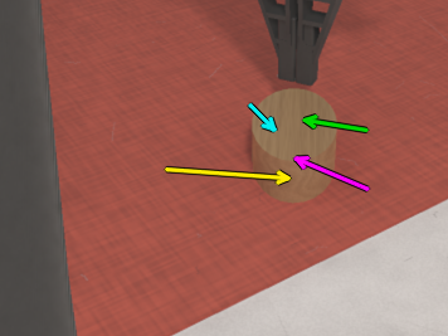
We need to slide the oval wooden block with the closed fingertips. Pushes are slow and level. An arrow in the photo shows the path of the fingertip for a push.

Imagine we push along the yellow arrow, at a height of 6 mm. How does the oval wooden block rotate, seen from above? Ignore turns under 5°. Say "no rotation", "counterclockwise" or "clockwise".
counterclockwise
